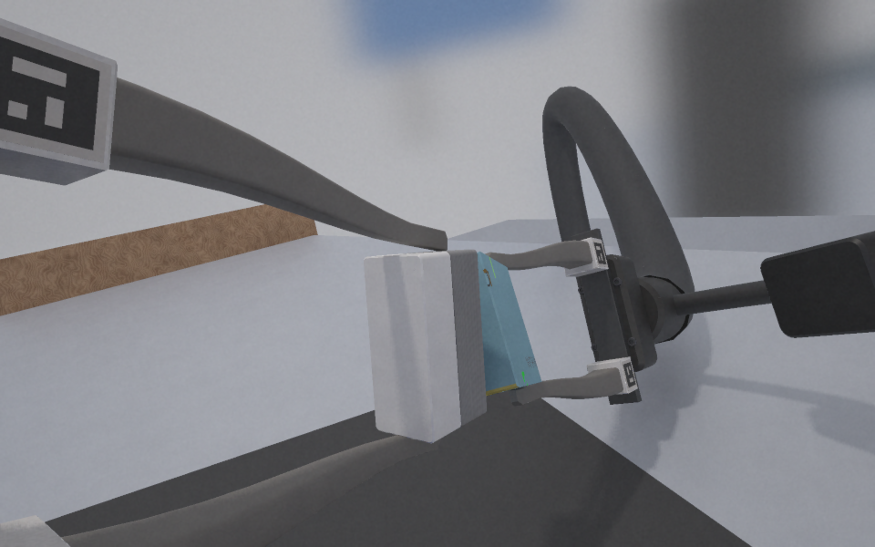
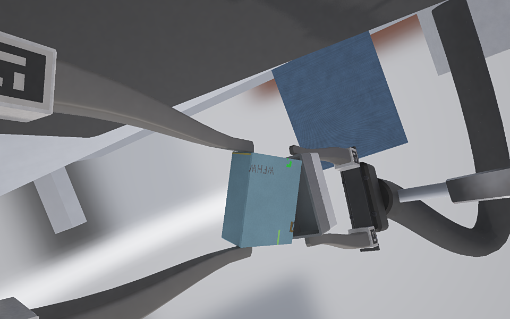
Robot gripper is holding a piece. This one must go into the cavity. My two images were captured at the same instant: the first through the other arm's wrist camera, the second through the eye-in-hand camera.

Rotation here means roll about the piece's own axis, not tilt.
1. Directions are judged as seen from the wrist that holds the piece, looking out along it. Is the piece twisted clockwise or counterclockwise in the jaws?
clockwise

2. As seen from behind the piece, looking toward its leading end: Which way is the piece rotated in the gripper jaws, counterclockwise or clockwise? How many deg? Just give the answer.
clockwise, 6 degrees

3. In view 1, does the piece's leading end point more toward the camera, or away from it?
toward

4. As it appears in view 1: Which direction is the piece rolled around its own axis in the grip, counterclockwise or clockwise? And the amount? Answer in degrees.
counterclockwise, 6 degrees

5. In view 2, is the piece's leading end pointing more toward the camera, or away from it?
away
